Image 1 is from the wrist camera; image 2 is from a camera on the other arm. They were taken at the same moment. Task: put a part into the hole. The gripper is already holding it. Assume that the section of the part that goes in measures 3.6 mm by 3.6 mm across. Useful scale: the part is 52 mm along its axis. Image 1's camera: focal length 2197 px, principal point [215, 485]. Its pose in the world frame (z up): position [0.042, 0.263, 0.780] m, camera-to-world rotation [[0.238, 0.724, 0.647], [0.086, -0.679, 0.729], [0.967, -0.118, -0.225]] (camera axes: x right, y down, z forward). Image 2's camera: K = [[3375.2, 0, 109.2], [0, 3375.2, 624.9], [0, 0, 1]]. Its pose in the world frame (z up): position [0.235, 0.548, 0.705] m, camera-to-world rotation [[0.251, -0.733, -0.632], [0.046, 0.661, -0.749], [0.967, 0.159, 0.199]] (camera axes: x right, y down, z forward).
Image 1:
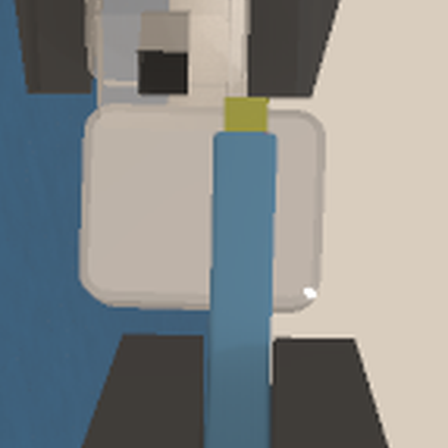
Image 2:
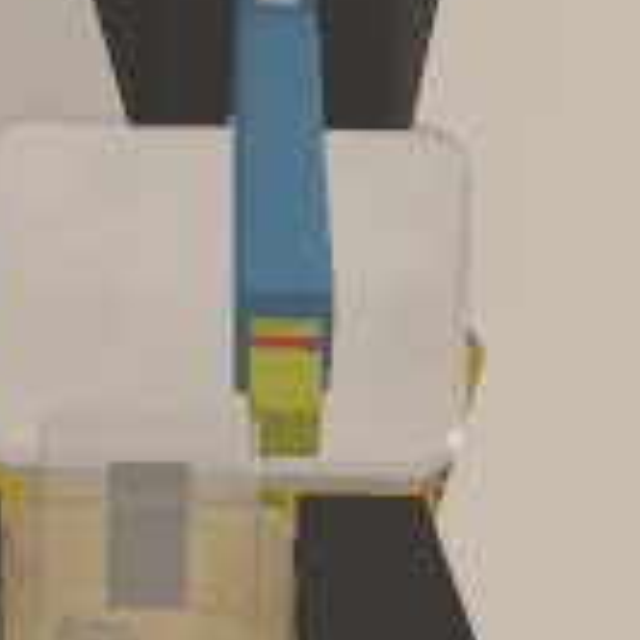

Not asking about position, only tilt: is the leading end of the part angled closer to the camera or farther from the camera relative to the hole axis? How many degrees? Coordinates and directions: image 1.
8 degrees closer

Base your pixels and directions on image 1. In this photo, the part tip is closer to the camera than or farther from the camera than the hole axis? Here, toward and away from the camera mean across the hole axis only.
farther

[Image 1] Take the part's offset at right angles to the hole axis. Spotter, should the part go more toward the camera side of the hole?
Yes

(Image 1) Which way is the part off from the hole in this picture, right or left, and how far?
Right, 7 mm

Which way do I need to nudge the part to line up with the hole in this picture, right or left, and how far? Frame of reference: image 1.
Left, 7 mm

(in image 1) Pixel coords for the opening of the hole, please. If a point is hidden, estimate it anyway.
[162, 73]

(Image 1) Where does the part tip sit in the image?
[246, 113]

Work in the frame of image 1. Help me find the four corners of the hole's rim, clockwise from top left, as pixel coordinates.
[138, 51], [187, 52], [187, 94], [139, 93]

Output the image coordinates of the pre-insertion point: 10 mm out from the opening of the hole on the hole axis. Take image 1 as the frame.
[157, 141]

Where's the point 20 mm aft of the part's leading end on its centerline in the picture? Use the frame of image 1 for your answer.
[241, 287]

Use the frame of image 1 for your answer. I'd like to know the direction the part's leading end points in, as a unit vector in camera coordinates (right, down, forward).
[0.03, -0.77, 0.64]

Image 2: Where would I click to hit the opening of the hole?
[148, 495]

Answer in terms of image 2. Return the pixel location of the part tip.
[286, 434]

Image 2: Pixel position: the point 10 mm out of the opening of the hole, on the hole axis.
[150, 377]

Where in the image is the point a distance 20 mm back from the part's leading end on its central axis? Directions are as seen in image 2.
[278, 172]

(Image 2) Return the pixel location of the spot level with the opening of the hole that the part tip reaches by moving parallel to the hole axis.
[287, 462]

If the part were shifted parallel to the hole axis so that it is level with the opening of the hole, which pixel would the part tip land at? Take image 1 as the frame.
[246, 98]

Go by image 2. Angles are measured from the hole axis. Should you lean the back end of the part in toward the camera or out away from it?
away

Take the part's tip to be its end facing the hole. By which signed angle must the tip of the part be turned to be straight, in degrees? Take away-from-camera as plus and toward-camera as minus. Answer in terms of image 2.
-8°
